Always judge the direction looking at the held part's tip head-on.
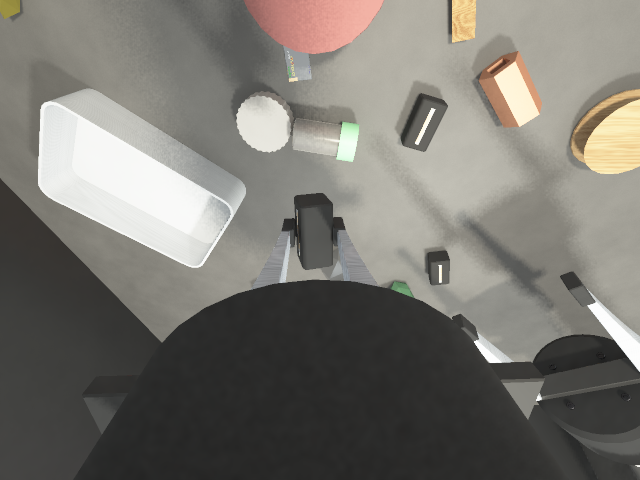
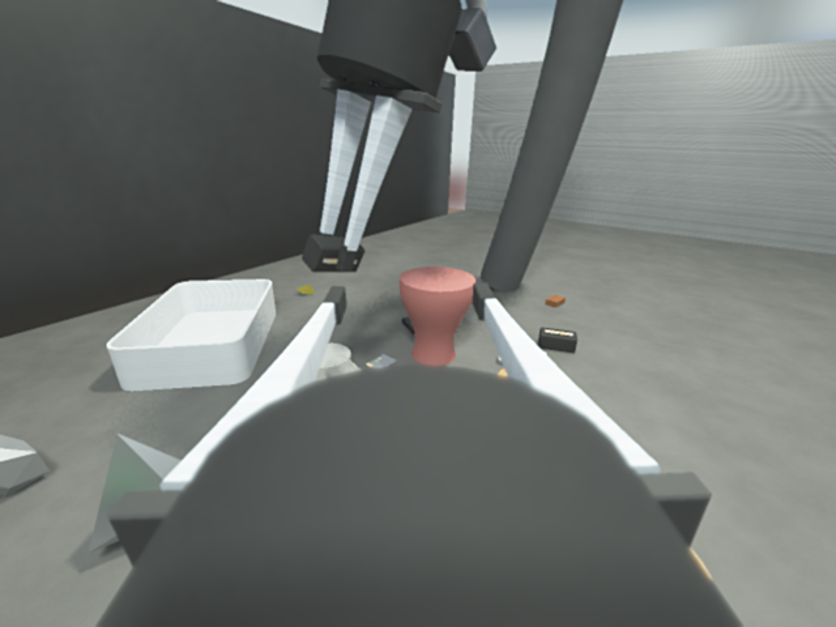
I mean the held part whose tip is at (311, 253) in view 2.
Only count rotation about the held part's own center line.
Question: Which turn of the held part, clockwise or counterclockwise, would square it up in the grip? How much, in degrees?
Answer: 13 degrees counterclockwise
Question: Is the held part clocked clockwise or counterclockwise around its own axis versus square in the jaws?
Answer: clockwise
